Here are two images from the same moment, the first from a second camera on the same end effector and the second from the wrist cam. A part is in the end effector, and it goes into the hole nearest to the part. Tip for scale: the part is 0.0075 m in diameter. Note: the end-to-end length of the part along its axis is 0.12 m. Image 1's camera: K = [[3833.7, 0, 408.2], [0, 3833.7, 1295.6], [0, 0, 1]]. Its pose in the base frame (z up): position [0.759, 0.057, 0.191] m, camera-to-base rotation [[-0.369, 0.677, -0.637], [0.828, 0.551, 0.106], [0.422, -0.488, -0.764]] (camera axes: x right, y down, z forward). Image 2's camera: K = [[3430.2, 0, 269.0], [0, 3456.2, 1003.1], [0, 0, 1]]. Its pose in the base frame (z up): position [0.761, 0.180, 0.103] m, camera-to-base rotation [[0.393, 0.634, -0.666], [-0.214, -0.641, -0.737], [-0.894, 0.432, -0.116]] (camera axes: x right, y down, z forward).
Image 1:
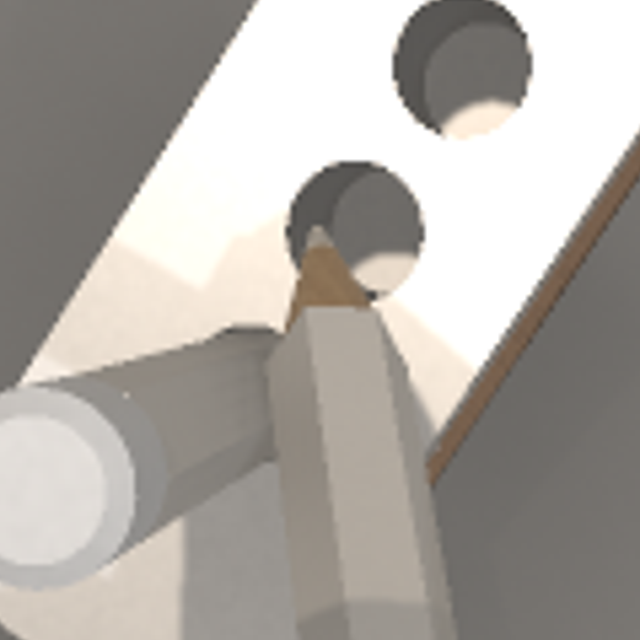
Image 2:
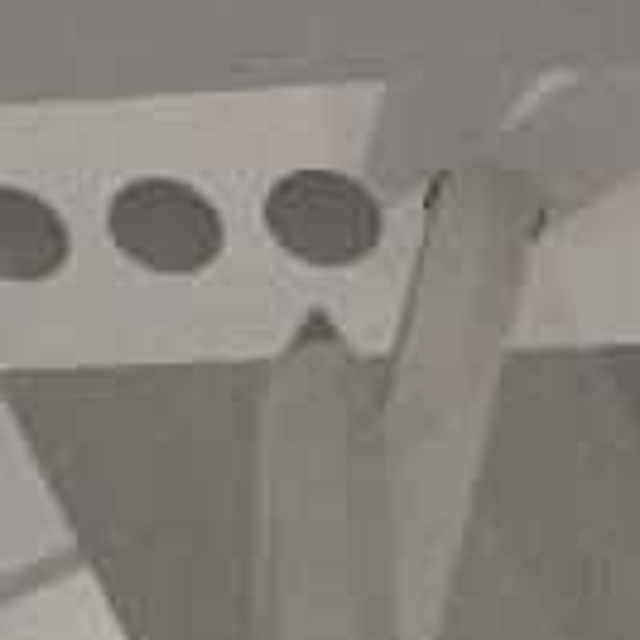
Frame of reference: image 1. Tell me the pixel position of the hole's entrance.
(355, 232)
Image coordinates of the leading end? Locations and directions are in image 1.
(317, 231)
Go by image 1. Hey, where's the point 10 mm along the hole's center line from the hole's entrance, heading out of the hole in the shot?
(342, 232)
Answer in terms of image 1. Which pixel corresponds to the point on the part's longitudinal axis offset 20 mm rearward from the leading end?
(341, 392)
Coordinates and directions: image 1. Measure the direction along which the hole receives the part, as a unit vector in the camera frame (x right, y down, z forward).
[0.06, -0.27, 0.96]
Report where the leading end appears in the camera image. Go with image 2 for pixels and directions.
(316, 310)
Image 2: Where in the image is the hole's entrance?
(322, 218)
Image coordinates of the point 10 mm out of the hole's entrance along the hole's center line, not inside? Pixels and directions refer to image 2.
(293, 315)
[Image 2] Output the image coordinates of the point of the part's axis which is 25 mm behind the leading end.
(320, 442)
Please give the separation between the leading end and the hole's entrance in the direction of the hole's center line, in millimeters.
7.8
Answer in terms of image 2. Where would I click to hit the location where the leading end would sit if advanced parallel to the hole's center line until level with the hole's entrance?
(338, 233)
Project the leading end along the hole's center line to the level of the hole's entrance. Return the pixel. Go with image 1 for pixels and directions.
(327, 231)
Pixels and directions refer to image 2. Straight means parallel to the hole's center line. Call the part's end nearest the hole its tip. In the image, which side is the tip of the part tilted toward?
Left
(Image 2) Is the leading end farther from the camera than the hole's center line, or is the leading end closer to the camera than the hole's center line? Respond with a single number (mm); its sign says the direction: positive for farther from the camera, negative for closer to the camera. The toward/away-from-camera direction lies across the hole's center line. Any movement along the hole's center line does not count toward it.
+0.9
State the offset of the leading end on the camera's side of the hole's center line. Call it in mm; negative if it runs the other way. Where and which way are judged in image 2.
-0.9
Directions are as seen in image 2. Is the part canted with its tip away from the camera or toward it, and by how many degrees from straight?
Tip away from the camera, 24°
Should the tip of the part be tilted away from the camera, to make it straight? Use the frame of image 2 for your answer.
No
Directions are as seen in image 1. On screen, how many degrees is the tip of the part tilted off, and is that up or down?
24°, up
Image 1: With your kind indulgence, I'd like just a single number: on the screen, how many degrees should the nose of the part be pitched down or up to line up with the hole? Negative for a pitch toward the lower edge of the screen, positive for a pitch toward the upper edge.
-24°
